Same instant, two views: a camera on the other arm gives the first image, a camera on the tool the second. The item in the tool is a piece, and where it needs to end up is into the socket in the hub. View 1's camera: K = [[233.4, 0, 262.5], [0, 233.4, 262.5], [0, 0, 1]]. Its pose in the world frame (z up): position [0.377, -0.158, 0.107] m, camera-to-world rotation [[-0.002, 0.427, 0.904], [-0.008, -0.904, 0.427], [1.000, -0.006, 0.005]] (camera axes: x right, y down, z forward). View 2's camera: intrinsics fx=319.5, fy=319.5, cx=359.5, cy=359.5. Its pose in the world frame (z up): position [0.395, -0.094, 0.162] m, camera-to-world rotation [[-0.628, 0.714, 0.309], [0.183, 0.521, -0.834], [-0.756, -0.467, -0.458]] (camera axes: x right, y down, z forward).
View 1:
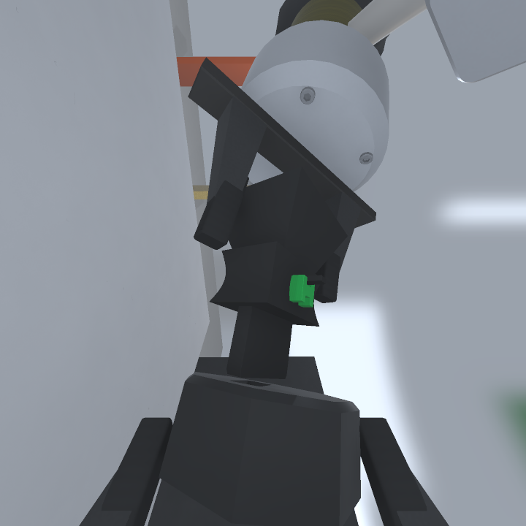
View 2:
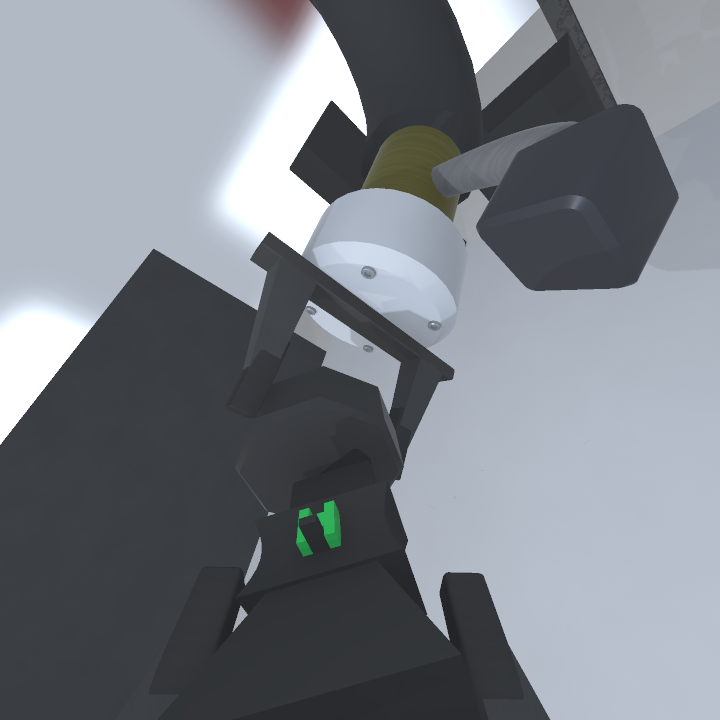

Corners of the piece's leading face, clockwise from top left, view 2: (294, 482), (367, 460), (371, 472), (300, 493)
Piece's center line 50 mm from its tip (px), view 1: (280, 233)
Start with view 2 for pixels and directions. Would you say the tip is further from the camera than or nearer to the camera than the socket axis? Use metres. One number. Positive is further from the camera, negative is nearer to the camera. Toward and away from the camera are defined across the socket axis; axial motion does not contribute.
-0.003
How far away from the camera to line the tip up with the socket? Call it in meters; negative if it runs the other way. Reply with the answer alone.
0.003
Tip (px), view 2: (333, 477)
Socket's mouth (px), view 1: (253, 382)
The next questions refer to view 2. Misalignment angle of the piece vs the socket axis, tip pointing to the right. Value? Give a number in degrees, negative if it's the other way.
-2.4
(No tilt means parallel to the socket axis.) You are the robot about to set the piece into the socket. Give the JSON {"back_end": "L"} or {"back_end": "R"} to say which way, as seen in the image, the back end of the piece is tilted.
{"back_end": "R"}
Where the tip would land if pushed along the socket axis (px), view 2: (333, 472)
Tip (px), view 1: (258, 376)
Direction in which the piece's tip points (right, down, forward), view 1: [-0.16, 0.92, -0.36]
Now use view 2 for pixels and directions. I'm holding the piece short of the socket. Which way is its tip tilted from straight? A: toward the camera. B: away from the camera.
B
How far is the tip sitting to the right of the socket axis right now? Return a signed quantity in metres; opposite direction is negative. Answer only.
0.000
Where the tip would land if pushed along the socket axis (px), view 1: (257, 384)
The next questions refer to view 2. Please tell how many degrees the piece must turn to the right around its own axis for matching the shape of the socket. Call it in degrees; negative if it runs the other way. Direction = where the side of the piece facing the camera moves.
-26.4
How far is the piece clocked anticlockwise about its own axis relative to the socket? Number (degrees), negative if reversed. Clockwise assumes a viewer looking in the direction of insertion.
-26.4
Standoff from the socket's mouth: 0.002 m
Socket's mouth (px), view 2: (333, 478)
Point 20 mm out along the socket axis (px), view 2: (331, 538)
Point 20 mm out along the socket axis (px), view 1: (263, 318)
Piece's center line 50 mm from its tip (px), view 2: (340, 698)
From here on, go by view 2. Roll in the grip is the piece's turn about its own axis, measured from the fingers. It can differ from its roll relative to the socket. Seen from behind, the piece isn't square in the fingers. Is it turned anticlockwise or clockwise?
anticlockwise
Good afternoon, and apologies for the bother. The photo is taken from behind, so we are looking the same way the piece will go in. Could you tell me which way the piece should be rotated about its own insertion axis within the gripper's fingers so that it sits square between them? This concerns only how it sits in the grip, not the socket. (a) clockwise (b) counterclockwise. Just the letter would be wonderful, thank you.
a
